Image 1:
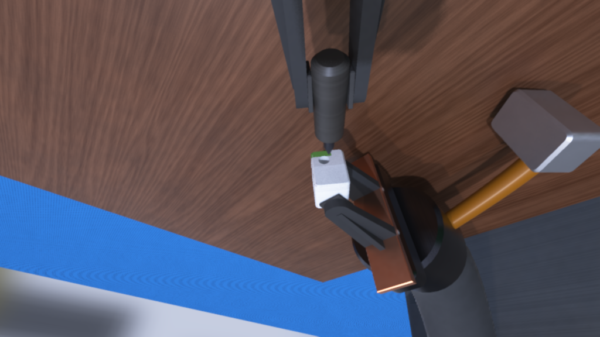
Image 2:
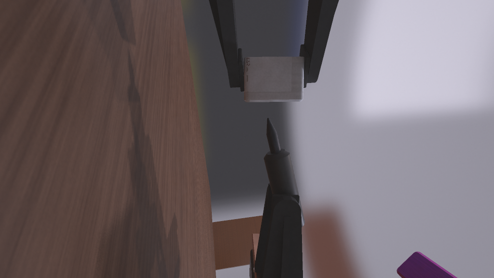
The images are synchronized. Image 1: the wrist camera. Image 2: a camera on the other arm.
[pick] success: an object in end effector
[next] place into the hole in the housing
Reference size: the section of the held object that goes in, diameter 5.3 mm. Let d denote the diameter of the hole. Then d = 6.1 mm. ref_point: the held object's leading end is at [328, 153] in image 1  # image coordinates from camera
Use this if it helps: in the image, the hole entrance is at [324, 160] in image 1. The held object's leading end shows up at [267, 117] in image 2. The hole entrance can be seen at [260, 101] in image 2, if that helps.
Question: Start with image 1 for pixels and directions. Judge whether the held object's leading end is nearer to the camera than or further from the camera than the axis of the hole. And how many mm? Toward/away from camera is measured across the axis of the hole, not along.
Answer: 3 mm nearer

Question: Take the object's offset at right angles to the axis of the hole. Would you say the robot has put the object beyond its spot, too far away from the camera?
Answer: No

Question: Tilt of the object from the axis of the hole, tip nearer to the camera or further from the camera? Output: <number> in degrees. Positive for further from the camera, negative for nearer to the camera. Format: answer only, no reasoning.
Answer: +13

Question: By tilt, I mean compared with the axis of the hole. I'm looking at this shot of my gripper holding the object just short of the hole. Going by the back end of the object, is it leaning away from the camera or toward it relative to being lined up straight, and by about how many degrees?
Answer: Toward the camera, 13°
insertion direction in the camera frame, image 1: [0.08, 0.67, 0.74]
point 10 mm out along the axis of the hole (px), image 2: [260, 122]
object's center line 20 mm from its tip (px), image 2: [276, 156]
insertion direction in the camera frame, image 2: [-0.01, -0.99, -0.16]
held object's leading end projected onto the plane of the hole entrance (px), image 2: [268, 101]
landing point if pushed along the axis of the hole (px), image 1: [328, 164]
